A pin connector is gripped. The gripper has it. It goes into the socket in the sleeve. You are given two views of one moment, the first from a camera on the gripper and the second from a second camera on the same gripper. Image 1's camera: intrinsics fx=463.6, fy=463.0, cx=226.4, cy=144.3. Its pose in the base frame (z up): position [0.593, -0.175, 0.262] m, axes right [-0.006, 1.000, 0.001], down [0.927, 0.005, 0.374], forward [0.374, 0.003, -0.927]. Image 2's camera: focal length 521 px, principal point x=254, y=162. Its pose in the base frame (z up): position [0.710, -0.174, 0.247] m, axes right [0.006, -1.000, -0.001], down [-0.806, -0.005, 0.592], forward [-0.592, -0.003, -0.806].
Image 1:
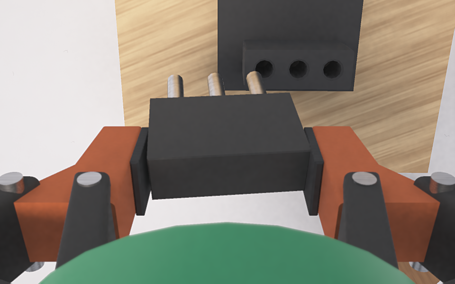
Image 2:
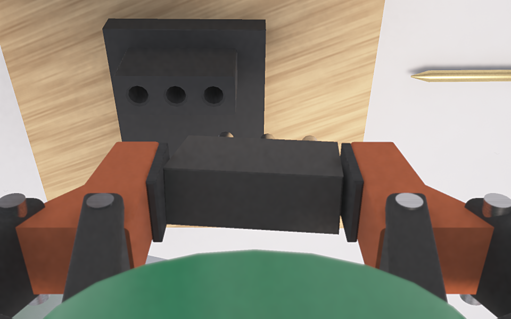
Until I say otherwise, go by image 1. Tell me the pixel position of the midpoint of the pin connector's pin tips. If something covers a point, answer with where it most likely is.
x=214, y=79

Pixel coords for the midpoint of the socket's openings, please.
x=298, y=69

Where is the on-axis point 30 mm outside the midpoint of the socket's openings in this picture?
x=313, y=92

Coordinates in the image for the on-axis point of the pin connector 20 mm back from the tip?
x=220, y=117

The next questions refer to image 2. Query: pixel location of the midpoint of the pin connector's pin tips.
x=267, y=141

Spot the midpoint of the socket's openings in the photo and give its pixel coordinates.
x=175, y=96

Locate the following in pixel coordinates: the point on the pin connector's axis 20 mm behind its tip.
x=261, y=164

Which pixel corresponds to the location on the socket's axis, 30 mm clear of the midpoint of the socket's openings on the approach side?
x=162, y=149

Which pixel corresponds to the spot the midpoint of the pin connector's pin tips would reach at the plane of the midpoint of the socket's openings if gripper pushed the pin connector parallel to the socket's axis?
x=266, y=102

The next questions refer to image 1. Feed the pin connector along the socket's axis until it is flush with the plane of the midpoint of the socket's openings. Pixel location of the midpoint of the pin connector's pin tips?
x=216, y=63

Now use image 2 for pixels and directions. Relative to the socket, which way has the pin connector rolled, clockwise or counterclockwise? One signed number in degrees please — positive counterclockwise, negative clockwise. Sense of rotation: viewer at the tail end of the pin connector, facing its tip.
0

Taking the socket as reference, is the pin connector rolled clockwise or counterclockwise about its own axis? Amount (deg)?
0 degrees

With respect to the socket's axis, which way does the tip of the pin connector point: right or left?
right

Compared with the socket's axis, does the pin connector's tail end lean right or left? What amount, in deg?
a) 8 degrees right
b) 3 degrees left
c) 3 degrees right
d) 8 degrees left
d

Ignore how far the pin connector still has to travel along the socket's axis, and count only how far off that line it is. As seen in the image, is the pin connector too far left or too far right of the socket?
Too far right

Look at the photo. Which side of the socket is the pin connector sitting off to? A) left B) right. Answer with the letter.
B

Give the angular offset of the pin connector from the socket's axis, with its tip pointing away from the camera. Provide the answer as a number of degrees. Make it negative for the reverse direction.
16

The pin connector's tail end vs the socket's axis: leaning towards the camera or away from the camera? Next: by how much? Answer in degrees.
16 degrees towards
